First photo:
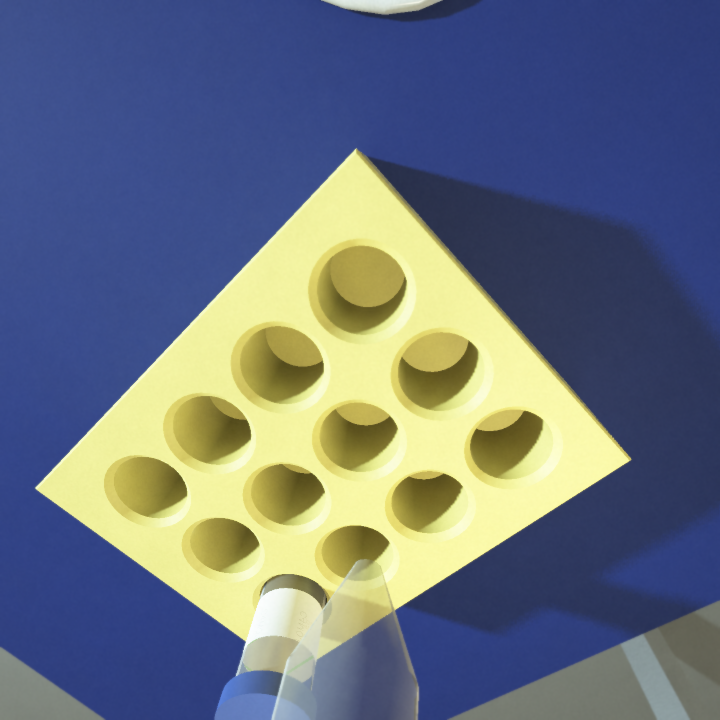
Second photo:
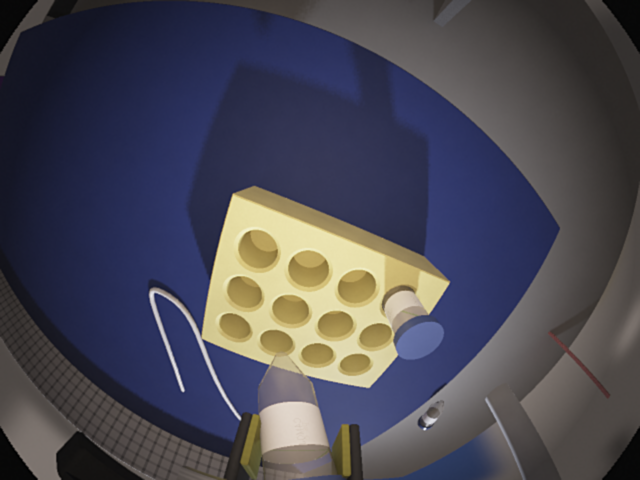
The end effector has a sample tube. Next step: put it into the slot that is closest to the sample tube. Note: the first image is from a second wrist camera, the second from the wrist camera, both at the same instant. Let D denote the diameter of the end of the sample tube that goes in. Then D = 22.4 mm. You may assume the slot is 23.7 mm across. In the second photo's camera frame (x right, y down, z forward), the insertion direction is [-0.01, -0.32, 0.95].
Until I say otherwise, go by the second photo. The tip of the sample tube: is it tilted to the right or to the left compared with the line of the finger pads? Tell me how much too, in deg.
14° left
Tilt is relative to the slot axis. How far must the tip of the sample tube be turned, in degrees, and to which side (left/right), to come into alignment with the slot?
12 degrees, right
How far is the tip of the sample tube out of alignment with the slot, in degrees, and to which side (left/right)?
12 degrees, left
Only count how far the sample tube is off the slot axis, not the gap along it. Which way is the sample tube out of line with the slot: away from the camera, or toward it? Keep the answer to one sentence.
It is out of line toward the camera.
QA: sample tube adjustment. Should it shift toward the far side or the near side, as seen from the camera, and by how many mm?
Far side, 5.2 mm
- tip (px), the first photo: (368, 567)
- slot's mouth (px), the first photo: (359, 442)
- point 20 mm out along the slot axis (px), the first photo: (353, 486)
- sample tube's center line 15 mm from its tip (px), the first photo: (356, 646)
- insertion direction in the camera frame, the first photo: [0.05, -0.35, 0.93]
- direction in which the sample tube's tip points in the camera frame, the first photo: [0.14, -0.51, 0.85]
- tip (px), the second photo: (281, 355)
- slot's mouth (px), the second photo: (290, 311)
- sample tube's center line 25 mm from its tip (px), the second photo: (287, 400)
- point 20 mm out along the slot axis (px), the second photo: (286, 332)
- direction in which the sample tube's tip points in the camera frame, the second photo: [-0.21, -0.32, 0.92]
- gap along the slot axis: 42.4 mm
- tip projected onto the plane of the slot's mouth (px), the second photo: (290, 305)
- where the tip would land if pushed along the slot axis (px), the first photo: (375, 449)
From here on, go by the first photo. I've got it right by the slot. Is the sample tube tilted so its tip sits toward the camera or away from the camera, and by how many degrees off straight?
Tip toward the camera, 11°
